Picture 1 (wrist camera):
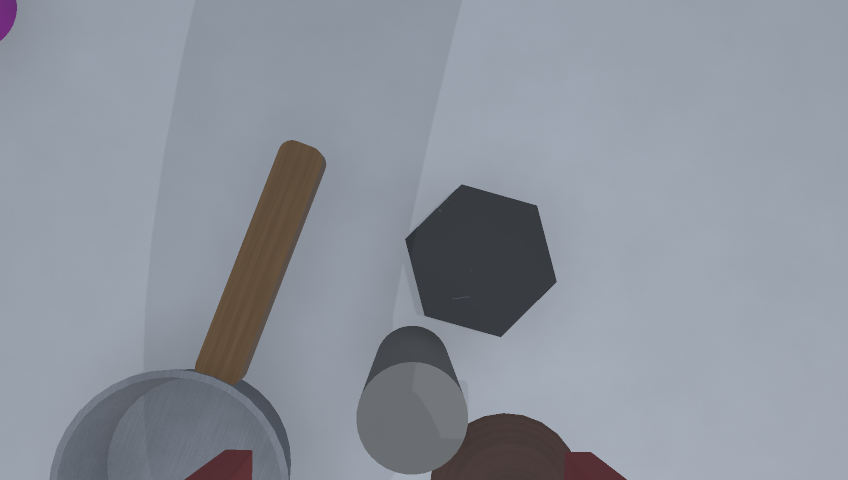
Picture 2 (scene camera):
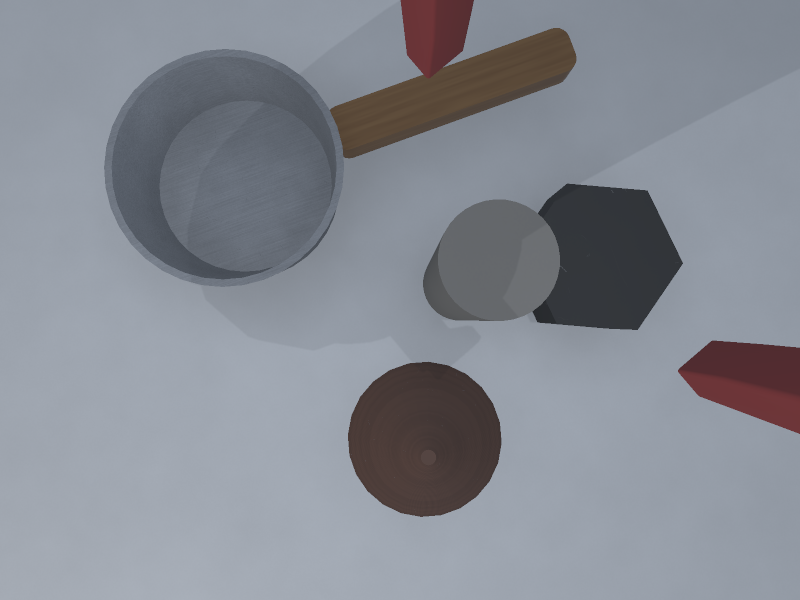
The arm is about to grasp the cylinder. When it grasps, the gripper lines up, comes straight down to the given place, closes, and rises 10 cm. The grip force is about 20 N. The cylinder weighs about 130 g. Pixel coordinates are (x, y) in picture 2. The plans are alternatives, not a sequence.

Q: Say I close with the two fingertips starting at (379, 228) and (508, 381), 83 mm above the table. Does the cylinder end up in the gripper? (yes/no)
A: no

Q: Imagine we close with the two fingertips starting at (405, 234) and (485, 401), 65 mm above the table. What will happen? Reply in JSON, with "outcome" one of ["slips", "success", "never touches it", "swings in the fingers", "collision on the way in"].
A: {"outcome": "slips"}

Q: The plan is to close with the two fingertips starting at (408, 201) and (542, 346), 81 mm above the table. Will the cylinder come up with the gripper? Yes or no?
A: Yes
